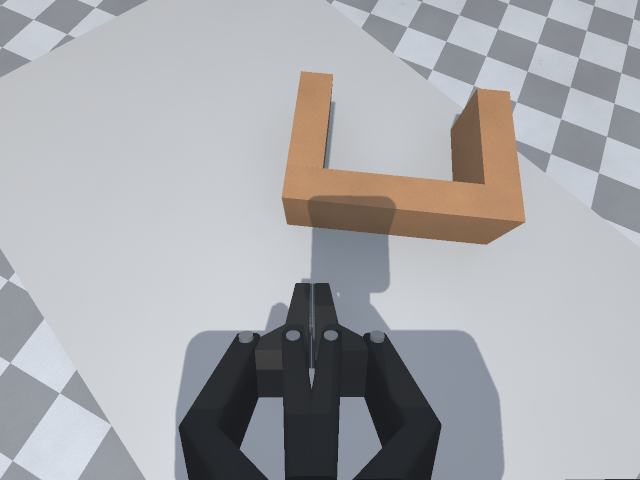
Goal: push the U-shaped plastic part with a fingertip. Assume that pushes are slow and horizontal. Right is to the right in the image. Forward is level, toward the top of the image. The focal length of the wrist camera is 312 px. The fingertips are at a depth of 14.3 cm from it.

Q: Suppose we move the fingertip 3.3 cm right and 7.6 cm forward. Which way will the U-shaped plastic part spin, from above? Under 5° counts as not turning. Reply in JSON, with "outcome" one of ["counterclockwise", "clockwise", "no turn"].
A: {"outcome": "clockwise"}
